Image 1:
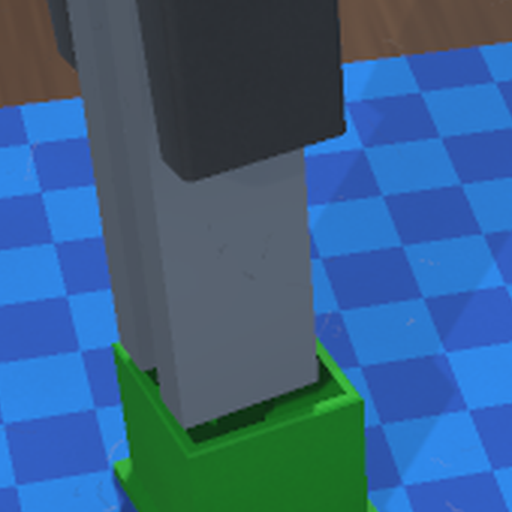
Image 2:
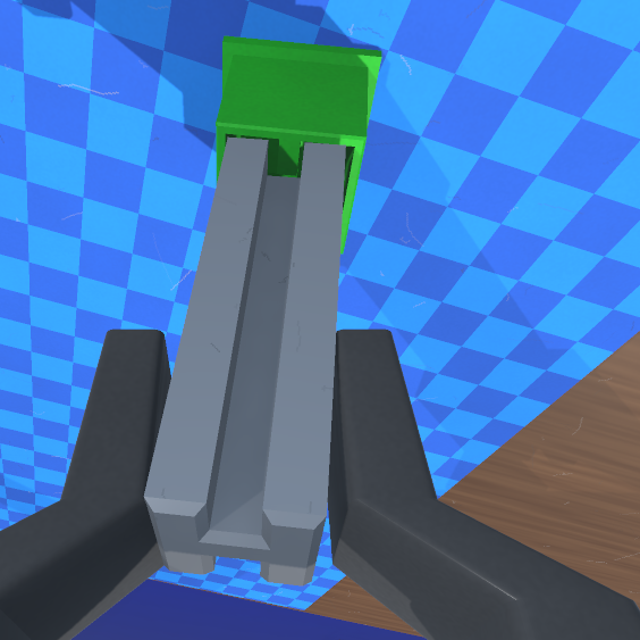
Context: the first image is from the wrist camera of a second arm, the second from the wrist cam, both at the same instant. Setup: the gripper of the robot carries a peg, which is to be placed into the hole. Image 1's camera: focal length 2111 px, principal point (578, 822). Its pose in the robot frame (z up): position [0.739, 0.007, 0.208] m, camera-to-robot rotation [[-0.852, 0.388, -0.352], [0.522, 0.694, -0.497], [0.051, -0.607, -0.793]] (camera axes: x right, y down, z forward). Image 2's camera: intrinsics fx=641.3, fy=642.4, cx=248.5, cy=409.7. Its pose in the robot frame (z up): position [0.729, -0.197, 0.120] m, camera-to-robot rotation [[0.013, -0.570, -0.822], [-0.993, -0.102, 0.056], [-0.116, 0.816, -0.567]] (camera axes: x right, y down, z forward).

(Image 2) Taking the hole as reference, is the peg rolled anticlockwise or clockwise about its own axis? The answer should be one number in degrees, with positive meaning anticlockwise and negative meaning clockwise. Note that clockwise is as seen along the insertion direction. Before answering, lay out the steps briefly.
Across its tip, its midline runs from (236, 184) to (332, 191)
Matched to the hole, that would run from (236, 182) to (332, 192)
So it's rolled about 2° anticlockwise
Final answer: 2
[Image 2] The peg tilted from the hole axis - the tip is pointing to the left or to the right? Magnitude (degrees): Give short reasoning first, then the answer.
Tip at (284, 187)
50 mm back along its center line: (251, 430)
If it were straight, that would be at (251, 430)
The difference has a component of 0.0 px to the right
At about 7.83 px/mm, that's 0.0 / 7.83 = 0.0 mm
Its tail end leans asin(0.0 / 50) = 0° that way
Final answer: 0 degrees
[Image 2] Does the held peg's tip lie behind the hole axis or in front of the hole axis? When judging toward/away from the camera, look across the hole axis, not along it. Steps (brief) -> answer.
Image 2: tip at (284, 187), hole at (284, 195)
Image 1: tip at (219, 368), hole at (236, 369)
Let g be the gap along the axis, d the offset away from image 2's camera, and s the offset to the right in image 2
s ≈ -0.2 mm
In image 2 it looks -1.2 mm out along the axis: 0.6 g + 0.8 d = -1.2
In image 1 it looks -2.2 mm across the axis (right is positive): 0.95 d - 0.32 s = -2.2
Solving: g = 1.2 mm, d = -2.4 mm
Final answer: In front
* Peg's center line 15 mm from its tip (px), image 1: (208, 273)
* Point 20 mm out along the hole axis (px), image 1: (223, 242)
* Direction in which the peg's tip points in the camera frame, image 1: [-0.05, 0.61, 0.79]
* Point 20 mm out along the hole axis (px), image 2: (274, 274)
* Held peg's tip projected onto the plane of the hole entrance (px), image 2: (284, 183)
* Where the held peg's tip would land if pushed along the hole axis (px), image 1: (220, 375)
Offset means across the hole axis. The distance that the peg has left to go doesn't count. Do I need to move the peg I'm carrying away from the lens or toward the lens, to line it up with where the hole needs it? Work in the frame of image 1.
I need to move it away from the lens.
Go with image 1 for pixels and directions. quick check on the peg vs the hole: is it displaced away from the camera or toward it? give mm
toward the camera, 1.0 mm
